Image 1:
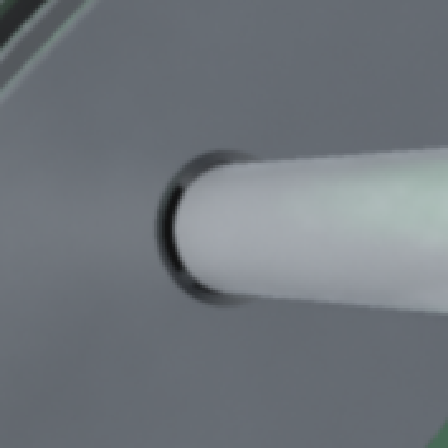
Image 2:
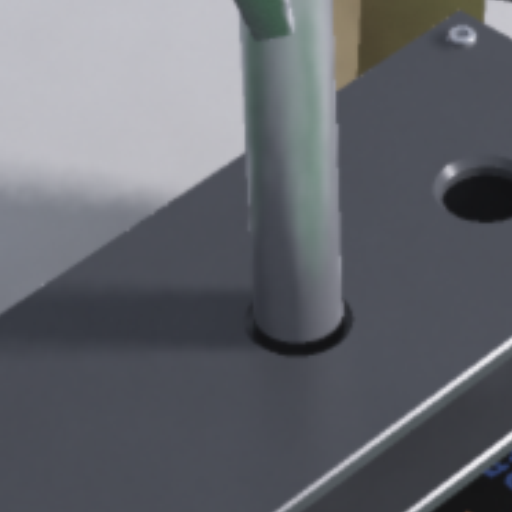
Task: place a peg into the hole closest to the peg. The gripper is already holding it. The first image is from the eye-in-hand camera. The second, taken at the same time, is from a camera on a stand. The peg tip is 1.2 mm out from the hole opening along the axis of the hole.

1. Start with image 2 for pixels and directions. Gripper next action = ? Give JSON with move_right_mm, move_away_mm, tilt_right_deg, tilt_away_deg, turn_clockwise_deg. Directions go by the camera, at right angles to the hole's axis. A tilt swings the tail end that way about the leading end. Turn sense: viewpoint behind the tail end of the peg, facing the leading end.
{"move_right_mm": 0.0, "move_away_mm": 0.0, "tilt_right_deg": 0, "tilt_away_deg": 0, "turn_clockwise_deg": 0}
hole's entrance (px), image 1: (227,228)
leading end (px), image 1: (233,229)
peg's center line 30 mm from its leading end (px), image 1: (416,230)
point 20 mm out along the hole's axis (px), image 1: (338,229)
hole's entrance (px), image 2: (298,320)
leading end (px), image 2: (298,313)
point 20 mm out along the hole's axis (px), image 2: (293,203)
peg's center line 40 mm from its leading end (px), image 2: (288,72)
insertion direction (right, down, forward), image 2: [0.05, 0.76, 0.65]
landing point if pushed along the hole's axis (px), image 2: (298,319)
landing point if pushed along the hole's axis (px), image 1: (227,229)
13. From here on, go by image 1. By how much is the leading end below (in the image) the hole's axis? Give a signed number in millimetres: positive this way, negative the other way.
0.0
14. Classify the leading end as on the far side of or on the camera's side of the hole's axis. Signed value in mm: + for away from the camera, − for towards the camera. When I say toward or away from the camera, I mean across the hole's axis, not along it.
0.0
